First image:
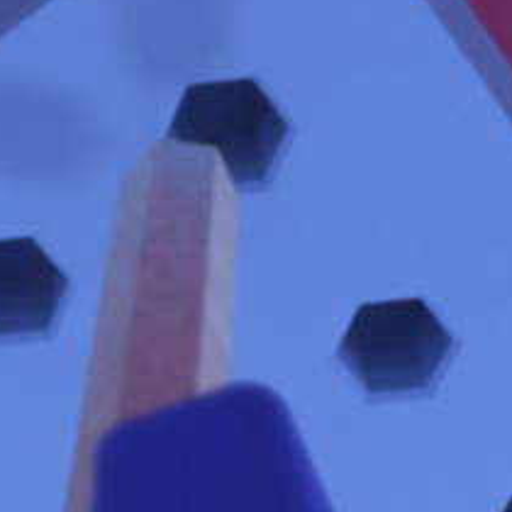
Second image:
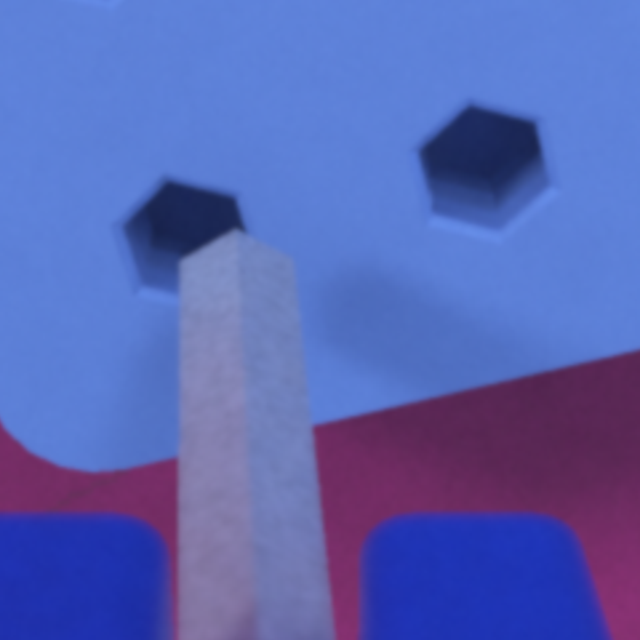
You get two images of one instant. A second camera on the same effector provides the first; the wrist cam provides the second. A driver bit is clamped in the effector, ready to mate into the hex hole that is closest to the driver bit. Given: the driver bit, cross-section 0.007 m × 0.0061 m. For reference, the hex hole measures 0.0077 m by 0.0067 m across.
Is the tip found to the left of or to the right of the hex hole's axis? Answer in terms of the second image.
right
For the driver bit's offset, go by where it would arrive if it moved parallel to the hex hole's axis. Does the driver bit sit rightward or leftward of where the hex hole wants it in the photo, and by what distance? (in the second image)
Rightward, 3 mm
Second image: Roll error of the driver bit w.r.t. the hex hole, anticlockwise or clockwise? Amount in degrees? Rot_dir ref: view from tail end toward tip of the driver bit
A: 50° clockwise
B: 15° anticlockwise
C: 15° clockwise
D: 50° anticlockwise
C
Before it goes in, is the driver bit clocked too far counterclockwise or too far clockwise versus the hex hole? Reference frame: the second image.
clockwise
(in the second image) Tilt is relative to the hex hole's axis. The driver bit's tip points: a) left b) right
a
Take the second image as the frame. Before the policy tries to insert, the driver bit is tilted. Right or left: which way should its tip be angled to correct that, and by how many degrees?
Right, 3 degrees
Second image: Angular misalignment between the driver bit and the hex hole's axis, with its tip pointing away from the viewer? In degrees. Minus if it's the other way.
1
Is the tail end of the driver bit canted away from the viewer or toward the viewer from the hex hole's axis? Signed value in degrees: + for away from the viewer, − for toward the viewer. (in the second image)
-1
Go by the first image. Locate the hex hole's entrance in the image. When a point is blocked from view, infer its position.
(225, 136)
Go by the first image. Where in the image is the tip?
(179, 187)
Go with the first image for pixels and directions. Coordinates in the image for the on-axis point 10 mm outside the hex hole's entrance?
(229, 203)
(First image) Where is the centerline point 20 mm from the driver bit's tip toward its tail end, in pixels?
(160, 360)
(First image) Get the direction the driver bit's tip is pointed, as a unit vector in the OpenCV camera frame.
[0.05, -0.57, 0.82]
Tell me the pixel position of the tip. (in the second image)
(237, 286)
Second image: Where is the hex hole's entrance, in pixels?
(188, 246)
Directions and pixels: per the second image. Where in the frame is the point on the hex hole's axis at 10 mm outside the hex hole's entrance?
(177, 324)
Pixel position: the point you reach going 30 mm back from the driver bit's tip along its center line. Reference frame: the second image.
(252, 578)
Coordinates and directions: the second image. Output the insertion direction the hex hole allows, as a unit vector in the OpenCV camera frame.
[0.00, -0.54, 0.84]
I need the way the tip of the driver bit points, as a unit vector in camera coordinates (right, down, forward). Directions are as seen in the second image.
[-0.06, -0.53, 0.85]
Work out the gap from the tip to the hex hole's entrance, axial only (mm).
5 mm
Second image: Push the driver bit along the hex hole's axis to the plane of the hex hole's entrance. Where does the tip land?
(240, 247)
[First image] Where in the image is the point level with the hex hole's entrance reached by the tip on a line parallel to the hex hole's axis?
(179, 152)
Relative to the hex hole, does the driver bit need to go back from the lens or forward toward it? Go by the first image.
Forward toward the lens, 1 mm.
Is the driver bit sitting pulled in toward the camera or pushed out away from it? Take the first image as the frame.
Pushed out away from the camera, 1 mm.
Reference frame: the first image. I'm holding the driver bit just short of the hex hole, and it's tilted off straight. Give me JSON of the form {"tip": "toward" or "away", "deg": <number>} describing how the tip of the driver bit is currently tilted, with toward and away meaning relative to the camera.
{"tip": "toward", "deg": 2}
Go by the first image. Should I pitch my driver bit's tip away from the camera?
Yes.
